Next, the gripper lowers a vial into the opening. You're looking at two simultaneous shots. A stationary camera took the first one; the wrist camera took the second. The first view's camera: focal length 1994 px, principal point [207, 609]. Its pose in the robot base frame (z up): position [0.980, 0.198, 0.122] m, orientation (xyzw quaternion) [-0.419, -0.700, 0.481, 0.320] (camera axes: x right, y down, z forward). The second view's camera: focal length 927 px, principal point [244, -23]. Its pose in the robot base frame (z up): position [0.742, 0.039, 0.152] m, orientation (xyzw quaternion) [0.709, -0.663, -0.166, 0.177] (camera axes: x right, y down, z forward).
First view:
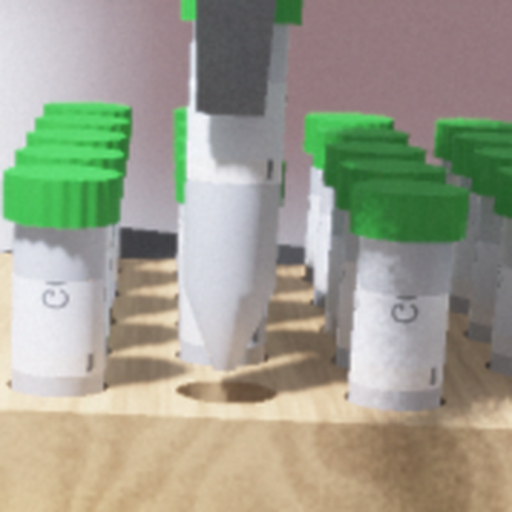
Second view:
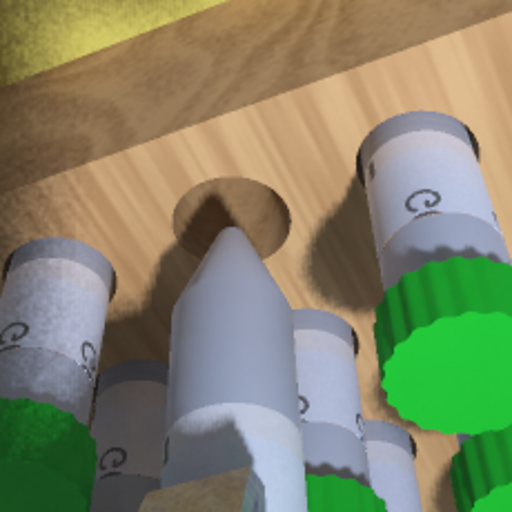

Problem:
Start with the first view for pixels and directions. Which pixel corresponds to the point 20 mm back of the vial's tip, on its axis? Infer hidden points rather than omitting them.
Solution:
[229, 267]

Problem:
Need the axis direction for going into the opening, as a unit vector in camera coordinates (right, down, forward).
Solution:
[-0.04, 0.94, 0.33]

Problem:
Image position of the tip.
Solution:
[224, 369]

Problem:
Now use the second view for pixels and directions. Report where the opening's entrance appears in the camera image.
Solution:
[231, 223]

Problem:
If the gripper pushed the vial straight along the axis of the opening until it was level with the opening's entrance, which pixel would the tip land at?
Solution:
[232, 216]

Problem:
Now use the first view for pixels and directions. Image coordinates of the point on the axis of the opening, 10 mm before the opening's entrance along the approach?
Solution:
[228, 342]

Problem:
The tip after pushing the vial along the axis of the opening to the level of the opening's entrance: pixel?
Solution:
[223, 393]

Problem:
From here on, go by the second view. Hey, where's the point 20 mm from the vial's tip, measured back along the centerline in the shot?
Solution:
[232, 339]

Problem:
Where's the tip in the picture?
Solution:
[231, 237]

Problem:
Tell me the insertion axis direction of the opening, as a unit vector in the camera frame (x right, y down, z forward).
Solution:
[0.00, -0.47, 0.88]

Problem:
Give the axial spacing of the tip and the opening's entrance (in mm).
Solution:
5 mm

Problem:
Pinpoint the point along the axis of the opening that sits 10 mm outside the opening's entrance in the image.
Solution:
[230, 266]

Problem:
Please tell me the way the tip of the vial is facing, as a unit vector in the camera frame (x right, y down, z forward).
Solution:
[-0.02, -0.51, 0.86]

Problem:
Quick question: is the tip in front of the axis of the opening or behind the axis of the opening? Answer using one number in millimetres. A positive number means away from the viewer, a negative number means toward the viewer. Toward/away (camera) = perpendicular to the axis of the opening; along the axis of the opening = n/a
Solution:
-1

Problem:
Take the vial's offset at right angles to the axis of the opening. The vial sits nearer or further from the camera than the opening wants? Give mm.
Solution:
Nearer, 1 mm.

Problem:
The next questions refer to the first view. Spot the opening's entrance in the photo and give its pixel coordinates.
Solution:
[226, 392]

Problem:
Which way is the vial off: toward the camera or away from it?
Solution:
Toward the camera, 1 mm.

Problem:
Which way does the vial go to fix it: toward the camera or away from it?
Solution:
Away from the camera, 1 mm.
